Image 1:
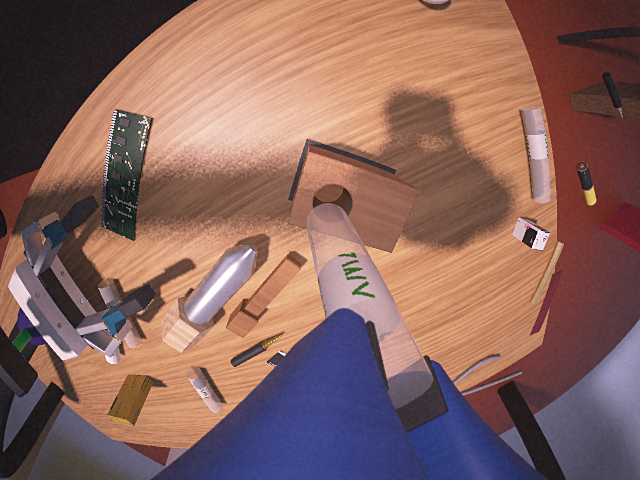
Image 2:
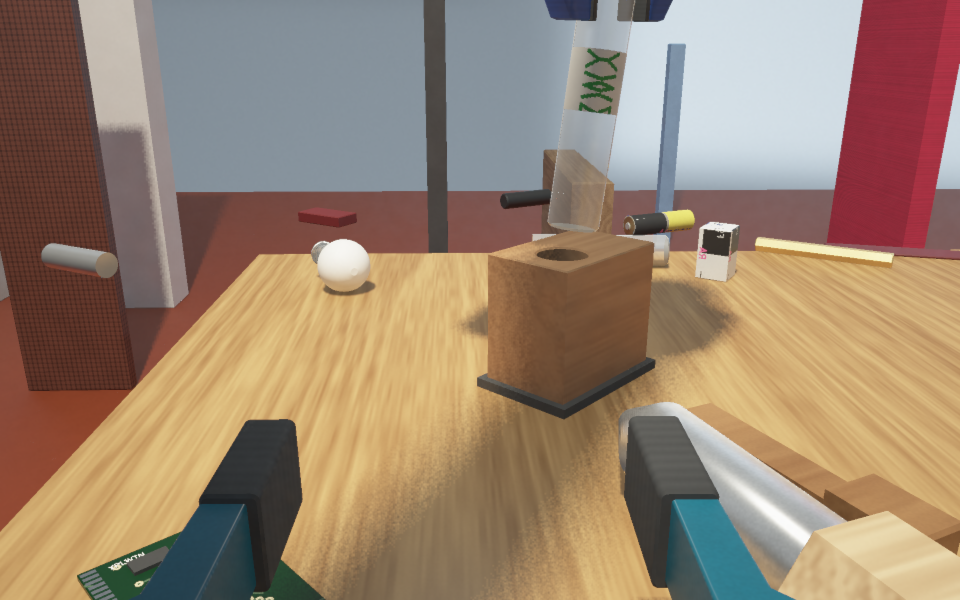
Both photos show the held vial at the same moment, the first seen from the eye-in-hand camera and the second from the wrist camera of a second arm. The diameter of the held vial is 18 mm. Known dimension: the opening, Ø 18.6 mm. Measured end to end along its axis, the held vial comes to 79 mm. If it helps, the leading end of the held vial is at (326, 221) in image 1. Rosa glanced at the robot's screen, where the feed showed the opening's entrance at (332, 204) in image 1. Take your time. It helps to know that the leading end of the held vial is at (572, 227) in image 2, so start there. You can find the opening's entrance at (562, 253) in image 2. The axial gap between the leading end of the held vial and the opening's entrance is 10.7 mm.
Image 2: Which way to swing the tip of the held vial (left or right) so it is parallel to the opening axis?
Right
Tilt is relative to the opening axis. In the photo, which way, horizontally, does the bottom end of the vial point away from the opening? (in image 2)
Left
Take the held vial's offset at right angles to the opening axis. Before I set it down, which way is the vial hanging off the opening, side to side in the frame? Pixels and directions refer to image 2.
Right
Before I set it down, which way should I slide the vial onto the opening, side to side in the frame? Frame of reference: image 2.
Left
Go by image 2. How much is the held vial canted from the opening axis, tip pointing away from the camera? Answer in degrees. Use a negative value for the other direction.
-4
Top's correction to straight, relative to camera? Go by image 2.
4° toward the camera.
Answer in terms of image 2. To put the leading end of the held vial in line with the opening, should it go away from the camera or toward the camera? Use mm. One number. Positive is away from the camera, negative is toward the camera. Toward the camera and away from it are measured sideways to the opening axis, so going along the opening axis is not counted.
+4.6
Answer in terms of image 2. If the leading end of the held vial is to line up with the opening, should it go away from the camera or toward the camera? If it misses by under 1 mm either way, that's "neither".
Away
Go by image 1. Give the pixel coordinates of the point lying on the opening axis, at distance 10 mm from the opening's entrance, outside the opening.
(334, 211)
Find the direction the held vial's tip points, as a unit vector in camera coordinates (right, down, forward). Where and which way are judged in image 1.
[-0.14, -0.49, 0.86]
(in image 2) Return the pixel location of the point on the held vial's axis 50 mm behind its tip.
(595, 79)
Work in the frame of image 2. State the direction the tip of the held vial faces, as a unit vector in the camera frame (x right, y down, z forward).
[-0.12, 0.96, 0.26]
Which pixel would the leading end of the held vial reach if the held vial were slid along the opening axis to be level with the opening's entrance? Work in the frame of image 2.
(571, 257)
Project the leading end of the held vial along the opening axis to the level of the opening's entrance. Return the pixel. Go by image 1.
(325, 213)
